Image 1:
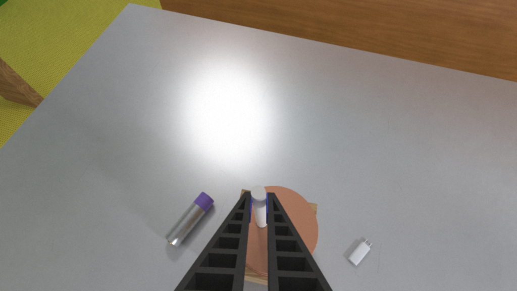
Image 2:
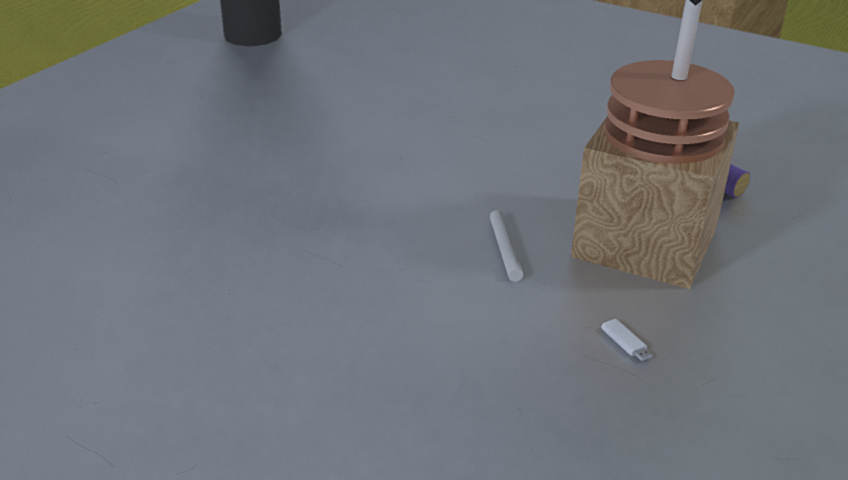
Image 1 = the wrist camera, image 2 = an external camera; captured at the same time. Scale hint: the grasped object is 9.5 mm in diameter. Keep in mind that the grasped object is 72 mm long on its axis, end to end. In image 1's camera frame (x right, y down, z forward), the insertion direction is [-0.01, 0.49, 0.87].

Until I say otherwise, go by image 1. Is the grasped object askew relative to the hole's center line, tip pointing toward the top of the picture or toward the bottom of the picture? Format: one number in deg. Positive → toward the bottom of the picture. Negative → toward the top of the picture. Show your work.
Tip at [261, 222]
50 mm back along its center line: [259, 203]
If it were straight, that would be at [263, 204]
The difference has a component of 1.4 px toward the top of the picture
At about 1.39 px/mm, that's 1.4 / 1.39 = 1.0 mm
Its top leans asin(1.0 / 50) = 1° that way, so its tip points toward the bottom of the picture
Final answer: 1

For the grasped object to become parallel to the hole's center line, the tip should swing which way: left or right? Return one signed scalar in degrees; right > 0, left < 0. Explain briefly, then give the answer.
Tip at [261, 222]
50 mm back along its center line: [259, 203]
If it were straight, that would be at [263, 204]
The difference has a component of 3.8 px left
At about 1.42 px/mm, that's 3.8 / 1.42 = 2.7 mm
Its top leans asin(2.7 / 50) = 3° that way, so its tip points right
Final answer: -3
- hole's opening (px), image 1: [261, 222]
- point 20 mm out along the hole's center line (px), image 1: [262, 216]
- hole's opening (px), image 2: [678, 77]
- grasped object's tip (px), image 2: [679, 77]
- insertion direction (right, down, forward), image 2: [-0.01, 0.83, 0.56]
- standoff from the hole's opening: 0.4 mm
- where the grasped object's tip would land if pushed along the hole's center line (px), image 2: [679, 77]
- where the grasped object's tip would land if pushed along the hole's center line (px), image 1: [261, 222]
